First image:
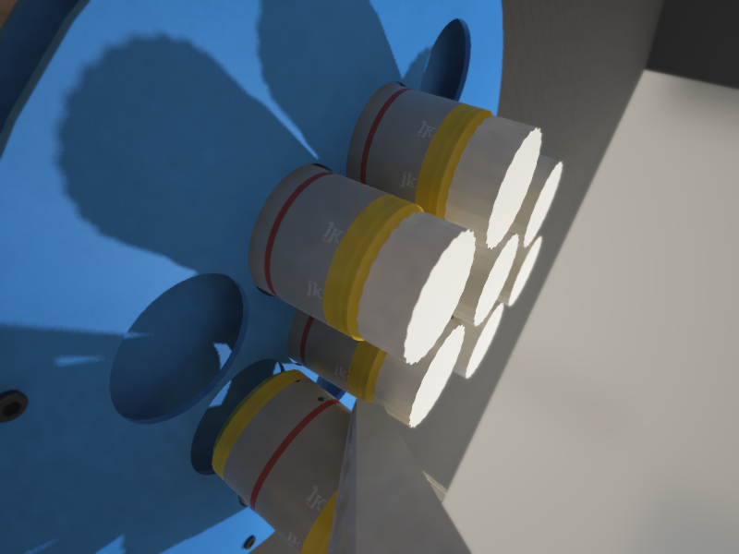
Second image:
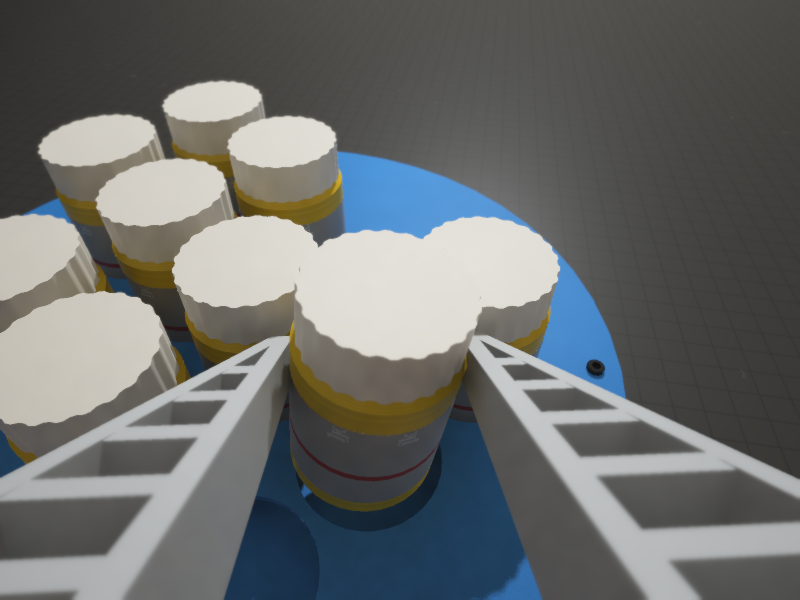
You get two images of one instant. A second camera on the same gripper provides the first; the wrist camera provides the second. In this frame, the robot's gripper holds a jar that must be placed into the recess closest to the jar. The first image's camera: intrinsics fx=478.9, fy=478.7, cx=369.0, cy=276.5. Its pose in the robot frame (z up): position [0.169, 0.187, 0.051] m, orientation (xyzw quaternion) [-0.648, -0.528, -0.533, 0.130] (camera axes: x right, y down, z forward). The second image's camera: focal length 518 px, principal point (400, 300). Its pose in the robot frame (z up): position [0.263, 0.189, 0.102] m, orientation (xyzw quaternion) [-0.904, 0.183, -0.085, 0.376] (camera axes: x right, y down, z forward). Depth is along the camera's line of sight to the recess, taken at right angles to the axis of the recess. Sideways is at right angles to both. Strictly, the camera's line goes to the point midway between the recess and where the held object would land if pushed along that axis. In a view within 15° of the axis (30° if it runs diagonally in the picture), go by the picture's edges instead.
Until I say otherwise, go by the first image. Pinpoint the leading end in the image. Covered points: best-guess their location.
(256, 416)
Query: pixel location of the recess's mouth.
(242, 416)
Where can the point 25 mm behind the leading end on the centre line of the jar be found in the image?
(322, 473)
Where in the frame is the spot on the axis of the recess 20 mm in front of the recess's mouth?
(295, 453)
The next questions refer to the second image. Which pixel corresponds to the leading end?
(362, 445)
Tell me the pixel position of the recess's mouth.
(369, 457)
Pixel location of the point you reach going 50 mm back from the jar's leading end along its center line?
(387, 303)
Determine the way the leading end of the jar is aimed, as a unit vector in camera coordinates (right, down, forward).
[-0.14, 0.71, 0.69]
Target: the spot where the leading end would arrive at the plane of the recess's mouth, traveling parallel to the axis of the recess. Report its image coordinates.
(362, 453)
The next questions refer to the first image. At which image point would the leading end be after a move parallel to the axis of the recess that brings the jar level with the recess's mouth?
(247, 409)
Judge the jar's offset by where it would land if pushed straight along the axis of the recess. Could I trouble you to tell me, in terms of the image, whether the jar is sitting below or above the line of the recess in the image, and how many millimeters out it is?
Above, 2.0 mm
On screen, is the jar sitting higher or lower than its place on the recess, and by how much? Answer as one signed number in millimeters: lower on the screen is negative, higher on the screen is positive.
+2.0 mm
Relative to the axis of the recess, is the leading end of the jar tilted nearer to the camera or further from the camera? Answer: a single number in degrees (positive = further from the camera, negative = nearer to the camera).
-5
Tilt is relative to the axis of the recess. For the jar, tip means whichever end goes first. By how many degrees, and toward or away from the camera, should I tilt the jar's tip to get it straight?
5 degrees, away from the camera.
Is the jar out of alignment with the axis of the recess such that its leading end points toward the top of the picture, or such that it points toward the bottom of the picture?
up
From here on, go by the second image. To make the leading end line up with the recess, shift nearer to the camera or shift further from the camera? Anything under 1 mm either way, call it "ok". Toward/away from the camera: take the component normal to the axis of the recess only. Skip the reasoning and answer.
nearer
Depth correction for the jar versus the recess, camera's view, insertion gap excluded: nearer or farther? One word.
nearer
